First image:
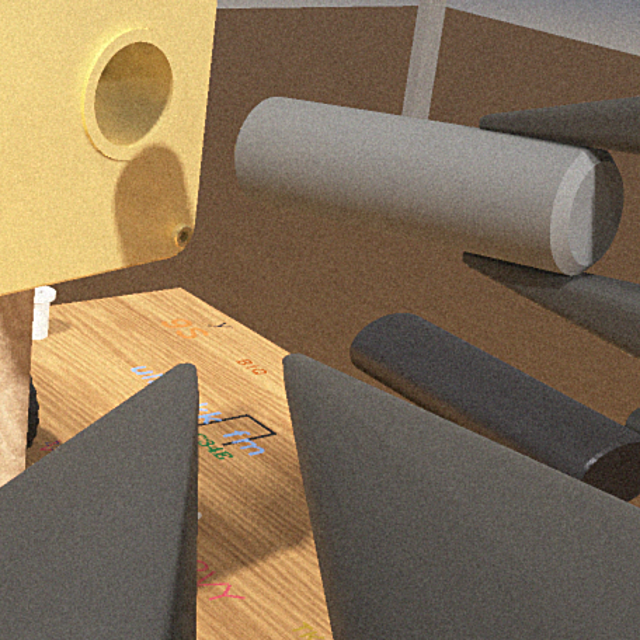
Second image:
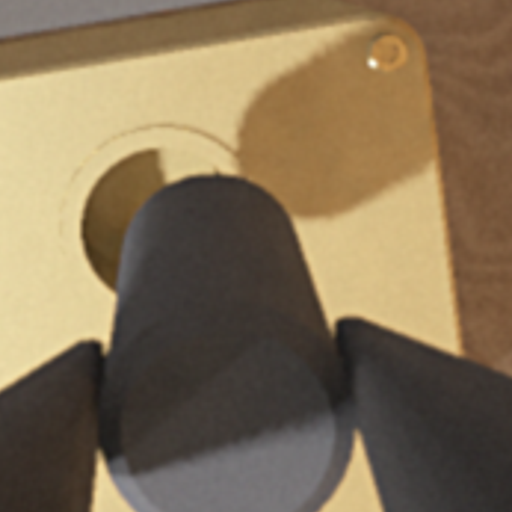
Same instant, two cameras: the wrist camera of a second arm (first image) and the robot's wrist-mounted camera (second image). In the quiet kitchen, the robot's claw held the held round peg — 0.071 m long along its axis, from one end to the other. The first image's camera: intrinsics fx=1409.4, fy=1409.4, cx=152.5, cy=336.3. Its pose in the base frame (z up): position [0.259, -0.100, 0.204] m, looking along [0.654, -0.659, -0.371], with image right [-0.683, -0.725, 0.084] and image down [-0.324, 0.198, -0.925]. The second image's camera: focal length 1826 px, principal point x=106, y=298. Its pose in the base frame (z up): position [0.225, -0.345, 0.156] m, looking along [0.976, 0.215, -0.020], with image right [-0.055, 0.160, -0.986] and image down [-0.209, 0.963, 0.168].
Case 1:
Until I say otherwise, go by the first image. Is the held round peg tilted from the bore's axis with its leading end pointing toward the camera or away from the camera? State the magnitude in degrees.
1.3° away
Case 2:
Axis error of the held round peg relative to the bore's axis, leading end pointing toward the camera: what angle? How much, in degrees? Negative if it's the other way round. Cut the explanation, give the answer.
-1.3
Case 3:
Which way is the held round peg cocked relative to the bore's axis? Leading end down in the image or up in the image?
down
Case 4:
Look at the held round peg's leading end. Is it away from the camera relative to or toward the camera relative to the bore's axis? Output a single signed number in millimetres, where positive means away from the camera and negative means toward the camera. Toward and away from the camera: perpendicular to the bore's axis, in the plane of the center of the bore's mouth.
3.0
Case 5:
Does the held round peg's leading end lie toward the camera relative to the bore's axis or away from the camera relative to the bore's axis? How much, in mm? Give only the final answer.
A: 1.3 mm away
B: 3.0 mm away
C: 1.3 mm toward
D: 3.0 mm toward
B
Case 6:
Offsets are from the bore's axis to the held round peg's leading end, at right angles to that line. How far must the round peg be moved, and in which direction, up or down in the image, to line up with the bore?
2.5 mm up
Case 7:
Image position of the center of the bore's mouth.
x=134, y=95
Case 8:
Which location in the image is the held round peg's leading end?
x=264, y=149
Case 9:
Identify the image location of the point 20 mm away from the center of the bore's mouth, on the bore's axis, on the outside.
x=202, y=116
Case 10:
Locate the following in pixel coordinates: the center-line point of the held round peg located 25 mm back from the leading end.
x=367, y=169
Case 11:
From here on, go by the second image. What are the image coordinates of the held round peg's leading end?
x=211, y=257
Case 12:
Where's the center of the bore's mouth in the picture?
x=161, y=228
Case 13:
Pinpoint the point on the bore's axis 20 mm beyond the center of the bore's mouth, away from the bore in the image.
x=175, y=255
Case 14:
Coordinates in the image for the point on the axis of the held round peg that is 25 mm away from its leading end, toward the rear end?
x=215, y=305
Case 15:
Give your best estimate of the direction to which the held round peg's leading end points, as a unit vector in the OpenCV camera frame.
[0.04, -0.22, 0.98]
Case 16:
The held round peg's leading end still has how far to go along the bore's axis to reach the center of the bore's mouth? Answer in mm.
35.1 mm
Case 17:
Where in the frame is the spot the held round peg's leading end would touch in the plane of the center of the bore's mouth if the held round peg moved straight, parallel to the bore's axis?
x=182, y=209
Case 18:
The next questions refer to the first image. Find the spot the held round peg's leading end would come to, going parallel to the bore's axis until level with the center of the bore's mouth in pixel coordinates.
x=140, y=109
